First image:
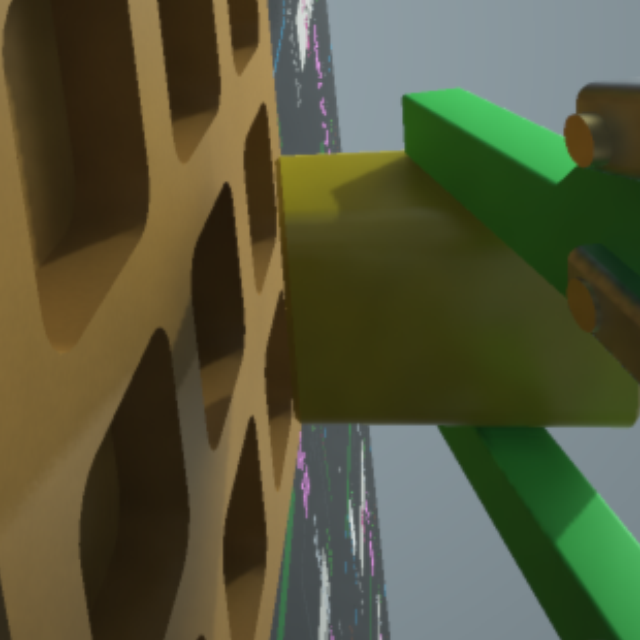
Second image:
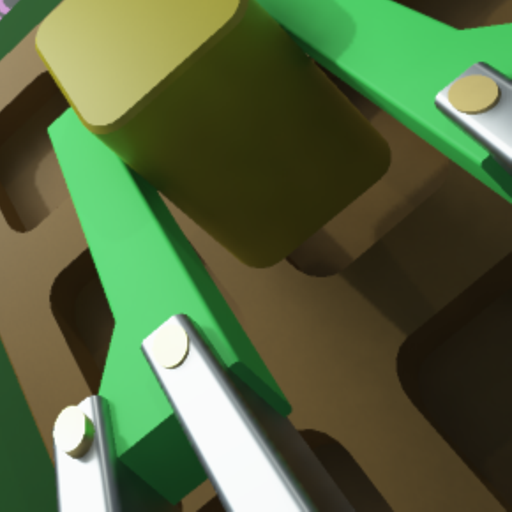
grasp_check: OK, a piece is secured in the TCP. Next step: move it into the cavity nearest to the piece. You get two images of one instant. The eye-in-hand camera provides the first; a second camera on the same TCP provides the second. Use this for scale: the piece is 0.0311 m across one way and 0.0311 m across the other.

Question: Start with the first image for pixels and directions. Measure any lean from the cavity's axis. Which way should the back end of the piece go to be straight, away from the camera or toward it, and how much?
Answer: Toward the camera, 7.7 degrees.

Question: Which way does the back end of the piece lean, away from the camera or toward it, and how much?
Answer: Away from the camera, 7.7 degrees.

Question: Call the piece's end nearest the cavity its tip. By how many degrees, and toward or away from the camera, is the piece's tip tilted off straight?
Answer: 7.7 degrees, toward the camera.

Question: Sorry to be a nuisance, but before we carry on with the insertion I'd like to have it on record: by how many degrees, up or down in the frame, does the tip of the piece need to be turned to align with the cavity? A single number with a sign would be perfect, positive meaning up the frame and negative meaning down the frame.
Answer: +3.7°

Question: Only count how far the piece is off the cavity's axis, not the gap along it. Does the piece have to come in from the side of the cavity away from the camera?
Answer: No

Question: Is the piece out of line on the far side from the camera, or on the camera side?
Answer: On the camera side, 3 mm.

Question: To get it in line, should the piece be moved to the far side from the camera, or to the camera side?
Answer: To the far side from the camera, 3 mm.

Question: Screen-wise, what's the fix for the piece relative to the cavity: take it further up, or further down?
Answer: Take it further down on the screen.

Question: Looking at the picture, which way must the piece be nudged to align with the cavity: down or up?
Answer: Down
